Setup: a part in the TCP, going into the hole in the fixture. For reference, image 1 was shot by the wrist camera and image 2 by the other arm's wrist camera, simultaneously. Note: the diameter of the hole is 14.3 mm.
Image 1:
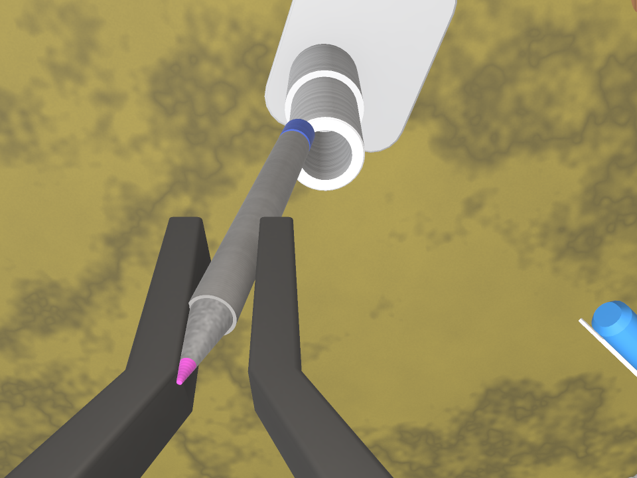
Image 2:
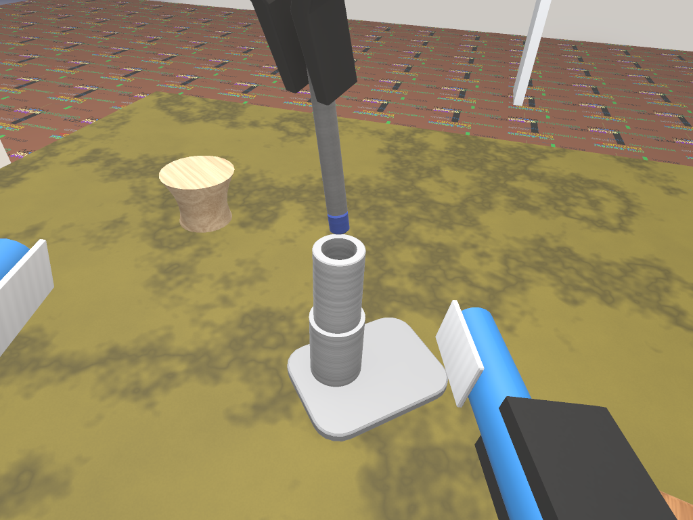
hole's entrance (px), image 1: [325, 155]
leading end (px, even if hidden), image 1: [299, 132]
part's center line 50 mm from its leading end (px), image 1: [252, 231]
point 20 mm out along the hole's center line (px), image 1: [326, 188]
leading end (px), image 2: [339, 230]
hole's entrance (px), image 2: [339, 248]
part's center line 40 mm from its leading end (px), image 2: [327, 134]
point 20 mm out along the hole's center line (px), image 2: [340, 205]
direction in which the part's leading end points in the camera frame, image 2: [0.10, 0.83, 0.55]
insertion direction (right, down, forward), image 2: [-0.03, 0.78, 0.62]
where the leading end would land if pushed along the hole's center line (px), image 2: [339, 234]
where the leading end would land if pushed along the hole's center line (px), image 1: [299, 129]
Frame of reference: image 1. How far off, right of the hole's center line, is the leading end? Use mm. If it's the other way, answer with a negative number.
-7
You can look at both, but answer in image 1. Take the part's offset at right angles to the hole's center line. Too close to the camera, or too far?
Too close.
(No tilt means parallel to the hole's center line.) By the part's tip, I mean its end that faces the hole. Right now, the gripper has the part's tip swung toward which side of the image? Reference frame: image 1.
Right
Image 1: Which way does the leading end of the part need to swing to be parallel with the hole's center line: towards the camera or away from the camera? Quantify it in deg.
away, 2.0 degrees
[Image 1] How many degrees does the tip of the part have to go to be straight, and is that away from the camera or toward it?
2.0°, away from the camera
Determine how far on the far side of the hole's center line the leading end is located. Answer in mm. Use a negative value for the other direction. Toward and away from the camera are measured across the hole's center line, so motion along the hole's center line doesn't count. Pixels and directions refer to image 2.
10
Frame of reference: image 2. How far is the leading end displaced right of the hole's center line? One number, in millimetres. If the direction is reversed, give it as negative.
0
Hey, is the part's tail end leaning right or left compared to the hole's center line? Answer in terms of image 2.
left
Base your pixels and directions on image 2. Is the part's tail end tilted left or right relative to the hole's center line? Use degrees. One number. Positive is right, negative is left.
-7.8
